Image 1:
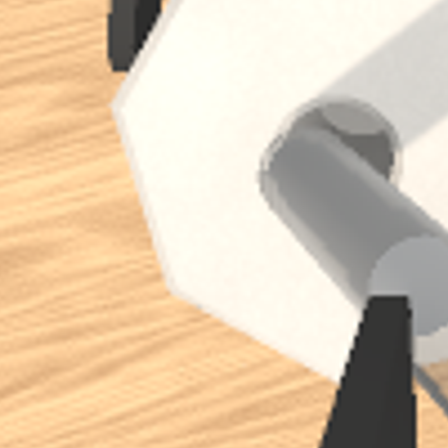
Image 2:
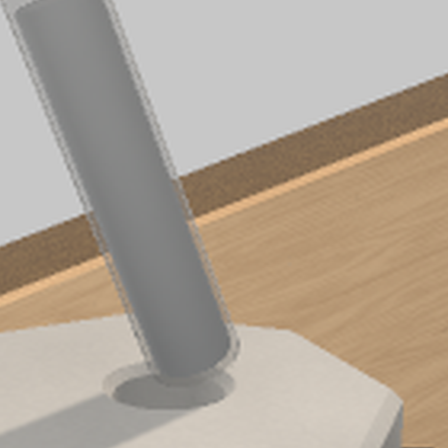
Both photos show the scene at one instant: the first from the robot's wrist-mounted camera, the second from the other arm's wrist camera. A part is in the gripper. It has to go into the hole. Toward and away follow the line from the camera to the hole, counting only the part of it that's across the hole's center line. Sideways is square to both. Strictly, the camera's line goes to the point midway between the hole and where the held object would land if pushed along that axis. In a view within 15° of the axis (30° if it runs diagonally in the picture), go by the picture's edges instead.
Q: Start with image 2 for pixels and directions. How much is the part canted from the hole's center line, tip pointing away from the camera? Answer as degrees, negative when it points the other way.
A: 6
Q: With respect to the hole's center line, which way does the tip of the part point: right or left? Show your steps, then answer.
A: Tip at (197, 364)
30 mm back along its center line: (96, 104)
If it were straight, that would be at (197, 81)
The difference has a component of 99.5 px left
At about 10.14 px/mm, that's 99.5 / 10.14 = 9.8 mm
Its back end leans asin(9.8 / 30) = 19° that way, so its tip points right
So: right
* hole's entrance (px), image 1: (336, 160)
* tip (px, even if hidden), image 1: (303, 171)
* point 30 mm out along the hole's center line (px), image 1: (302, 253)
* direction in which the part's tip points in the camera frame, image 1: [-0.36, -0.13, 0.92]
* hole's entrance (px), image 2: (168, 383)
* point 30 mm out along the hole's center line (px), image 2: (165, 100)
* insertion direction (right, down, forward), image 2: [0.02, 0.96, 0.27]
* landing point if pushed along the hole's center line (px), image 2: (197, 379)
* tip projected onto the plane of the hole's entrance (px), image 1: (305, 167)
